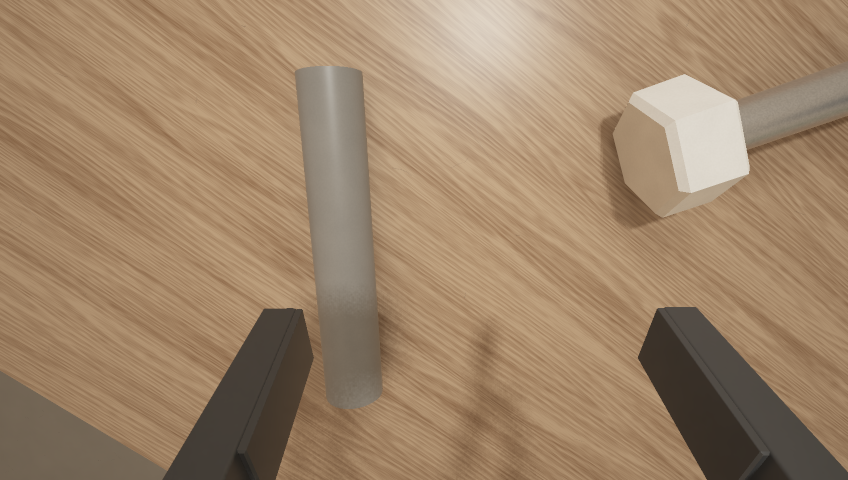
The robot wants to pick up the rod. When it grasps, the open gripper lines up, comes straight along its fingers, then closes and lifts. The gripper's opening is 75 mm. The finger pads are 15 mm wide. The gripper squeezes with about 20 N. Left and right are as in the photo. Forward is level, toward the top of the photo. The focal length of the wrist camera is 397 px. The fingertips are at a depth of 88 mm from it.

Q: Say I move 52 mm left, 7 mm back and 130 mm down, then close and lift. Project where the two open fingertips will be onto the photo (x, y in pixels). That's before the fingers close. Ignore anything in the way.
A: (285, 241) and (421, 240)

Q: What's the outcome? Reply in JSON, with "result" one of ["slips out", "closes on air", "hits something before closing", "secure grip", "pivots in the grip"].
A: {"result": "secure grip"}

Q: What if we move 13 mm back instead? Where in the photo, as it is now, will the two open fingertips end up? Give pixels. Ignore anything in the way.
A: (312, 383) and (639, 383)

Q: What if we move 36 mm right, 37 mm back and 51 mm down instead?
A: (454, 368) and (659, 367)

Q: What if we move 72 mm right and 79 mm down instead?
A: (538, 251) and (721, 250)

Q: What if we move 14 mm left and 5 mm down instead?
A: (258, 324) and (576, 324)

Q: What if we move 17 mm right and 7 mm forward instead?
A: (384, 305) and (729, 304)

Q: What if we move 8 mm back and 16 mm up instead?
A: (285, 413) and (687, 414)

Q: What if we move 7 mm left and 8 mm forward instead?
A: (273, 301) and (615, 300)
